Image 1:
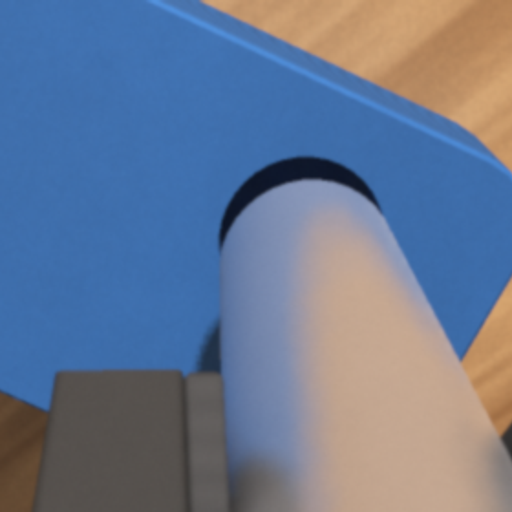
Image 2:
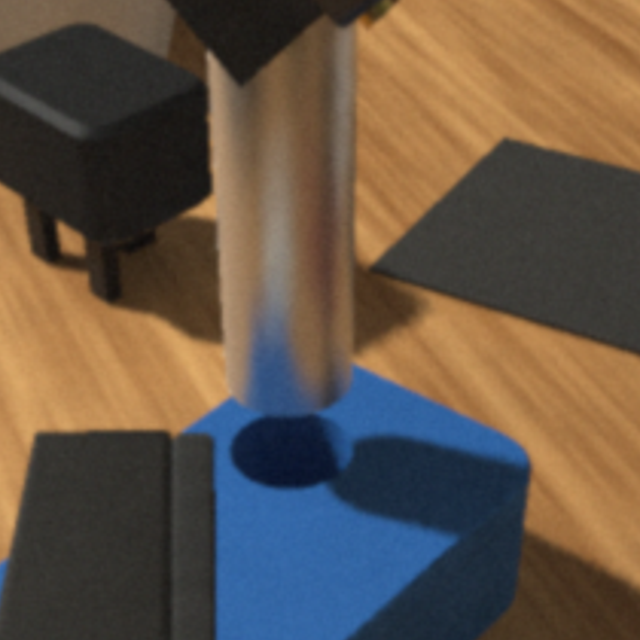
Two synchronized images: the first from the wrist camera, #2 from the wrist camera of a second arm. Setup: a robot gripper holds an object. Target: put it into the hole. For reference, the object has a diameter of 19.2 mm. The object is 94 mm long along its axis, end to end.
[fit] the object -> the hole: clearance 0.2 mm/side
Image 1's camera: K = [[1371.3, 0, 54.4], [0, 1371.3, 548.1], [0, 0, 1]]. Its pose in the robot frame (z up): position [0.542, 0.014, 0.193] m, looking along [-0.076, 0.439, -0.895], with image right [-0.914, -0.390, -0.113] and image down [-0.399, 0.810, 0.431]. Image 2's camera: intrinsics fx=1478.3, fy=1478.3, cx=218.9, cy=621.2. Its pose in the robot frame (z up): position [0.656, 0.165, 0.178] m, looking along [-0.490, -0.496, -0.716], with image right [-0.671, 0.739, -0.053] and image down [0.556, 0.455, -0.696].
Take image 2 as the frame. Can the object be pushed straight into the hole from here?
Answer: Yes. It's lined up and straight, so push it straight in.
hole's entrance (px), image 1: [301, 240]
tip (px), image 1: [307, 269]
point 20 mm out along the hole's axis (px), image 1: [310, 283]
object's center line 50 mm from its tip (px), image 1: [347, 429]
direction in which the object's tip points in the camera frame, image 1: [0.10, -0.43, 0.90]
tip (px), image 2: [289, 378]
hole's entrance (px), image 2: [291, 449]
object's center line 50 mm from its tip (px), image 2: [282, 58]
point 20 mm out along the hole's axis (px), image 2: [288, 345]
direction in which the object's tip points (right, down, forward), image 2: [0.05, 0.70, 0.71]
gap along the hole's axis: 14.0 mm
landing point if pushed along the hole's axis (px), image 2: [290, 449]
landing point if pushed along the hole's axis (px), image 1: [301, 239]
